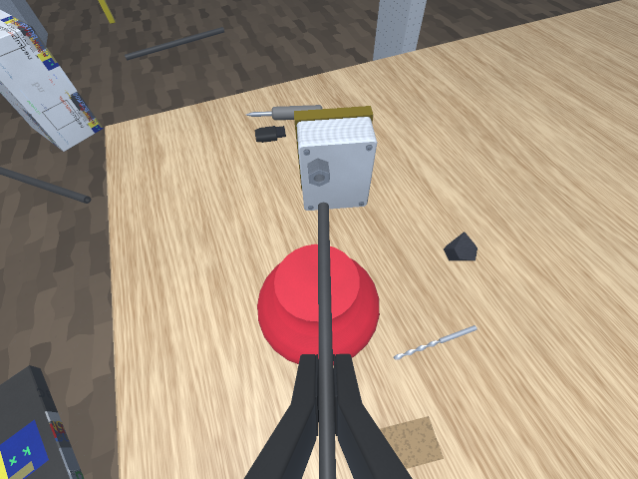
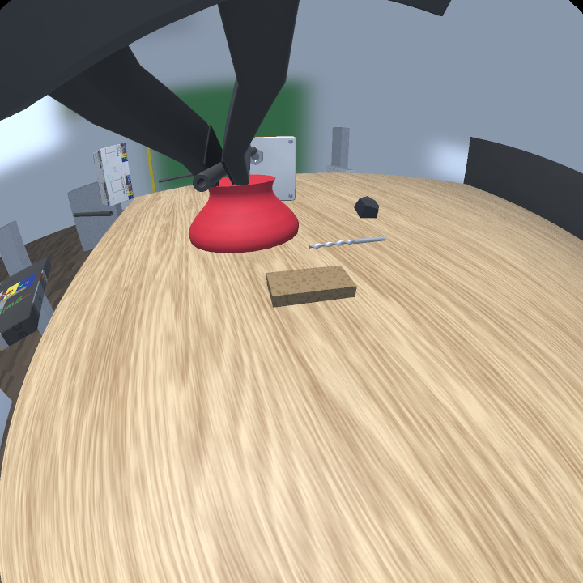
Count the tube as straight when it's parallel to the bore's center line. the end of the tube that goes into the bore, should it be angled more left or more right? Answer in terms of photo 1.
left

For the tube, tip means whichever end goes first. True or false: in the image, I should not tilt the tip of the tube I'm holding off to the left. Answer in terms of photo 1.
False

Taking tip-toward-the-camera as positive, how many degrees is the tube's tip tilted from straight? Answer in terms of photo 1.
1.6 degrees

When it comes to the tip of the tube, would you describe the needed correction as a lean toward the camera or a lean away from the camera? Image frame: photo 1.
Away

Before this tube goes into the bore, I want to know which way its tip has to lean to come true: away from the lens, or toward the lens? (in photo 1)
Away from the lens

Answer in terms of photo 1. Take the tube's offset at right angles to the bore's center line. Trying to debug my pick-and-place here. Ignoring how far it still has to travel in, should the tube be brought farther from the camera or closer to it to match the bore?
Farther
